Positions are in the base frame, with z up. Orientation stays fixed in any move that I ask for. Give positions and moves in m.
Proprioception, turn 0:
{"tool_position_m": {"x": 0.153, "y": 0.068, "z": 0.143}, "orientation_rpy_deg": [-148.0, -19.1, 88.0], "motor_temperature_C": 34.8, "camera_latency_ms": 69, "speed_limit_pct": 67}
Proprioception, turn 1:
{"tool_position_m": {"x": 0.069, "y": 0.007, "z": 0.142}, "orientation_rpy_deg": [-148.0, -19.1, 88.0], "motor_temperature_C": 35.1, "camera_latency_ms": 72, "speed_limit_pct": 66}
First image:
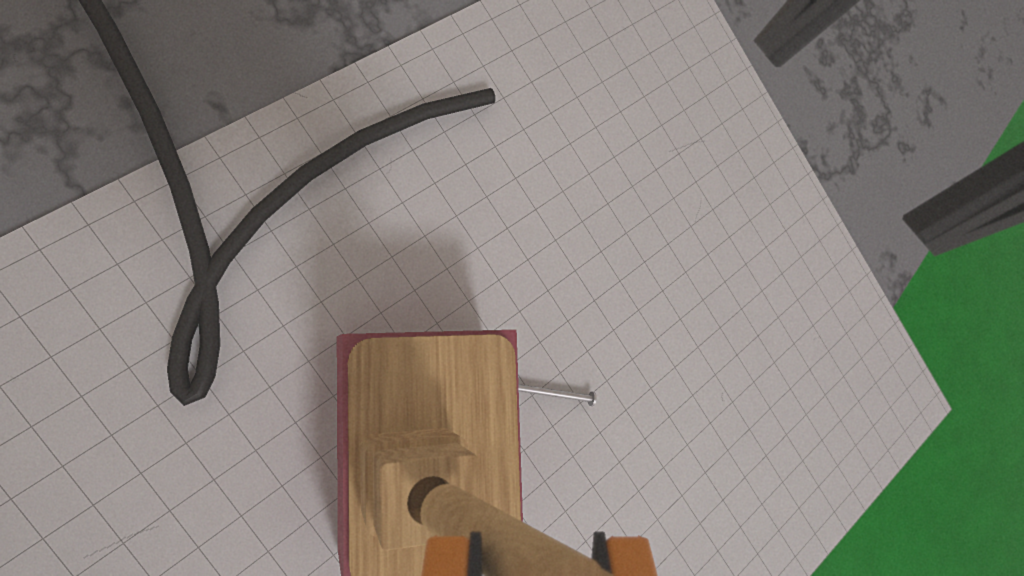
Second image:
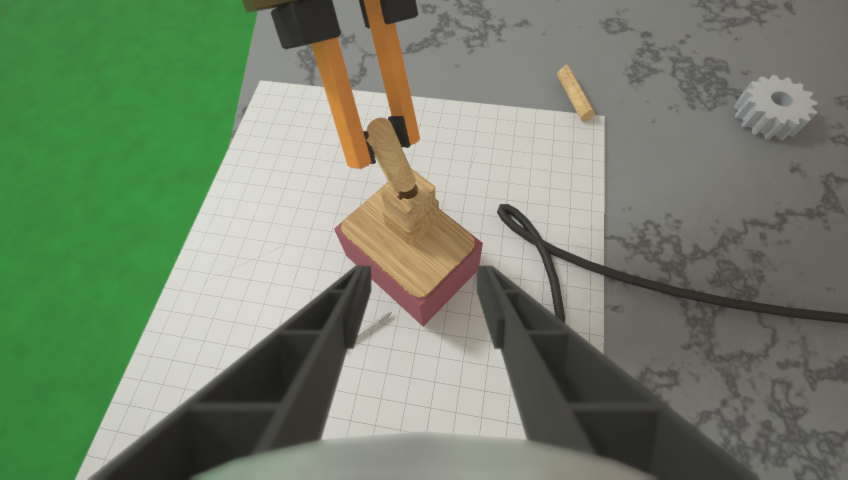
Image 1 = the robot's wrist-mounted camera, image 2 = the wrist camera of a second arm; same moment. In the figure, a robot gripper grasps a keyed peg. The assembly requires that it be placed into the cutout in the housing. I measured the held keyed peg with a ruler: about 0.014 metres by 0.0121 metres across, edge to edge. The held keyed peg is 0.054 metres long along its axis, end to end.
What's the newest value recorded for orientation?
[-148.0, -19.1, 88.0]
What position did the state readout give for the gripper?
{"x": 0.069, "y": 0.007, "z": 0.142}
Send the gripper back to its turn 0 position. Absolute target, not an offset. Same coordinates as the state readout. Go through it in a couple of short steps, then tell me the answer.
Now at {"x": 0.069, "y": 0.007, "z": 0.142}
Move by {"x": 0.084, "y": 0.061, "z": 0.001}
x: 0.069 + 0.084 = 0.153
y: 0.007 + 0.061 = 0.068
z: 0.142 + 0.001 = 0.143
Answer: {"x": 0.153, "y": 0.068, "z": 0.143}
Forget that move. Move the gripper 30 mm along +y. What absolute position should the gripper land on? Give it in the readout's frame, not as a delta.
{"x": 0.069, "y": 0.037, "z": 0.142}
